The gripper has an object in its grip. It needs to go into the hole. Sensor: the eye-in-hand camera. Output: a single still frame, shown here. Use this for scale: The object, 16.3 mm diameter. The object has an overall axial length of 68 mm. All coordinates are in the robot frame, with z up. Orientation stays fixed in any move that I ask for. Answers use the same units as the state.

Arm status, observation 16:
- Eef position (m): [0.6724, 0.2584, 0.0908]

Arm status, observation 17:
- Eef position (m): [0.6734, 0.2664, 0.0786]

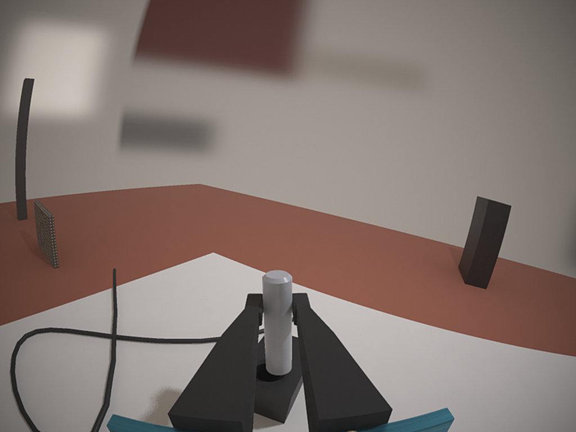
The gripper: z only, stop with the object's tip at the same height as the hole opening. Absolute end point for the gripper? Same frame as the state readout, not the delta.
[0.6734, 0.2664, 0.0766]
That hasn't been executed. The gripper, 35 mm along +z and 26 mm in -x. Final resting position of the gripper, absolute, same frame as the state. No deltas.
[0.6474, 0.2664, 0.1136]
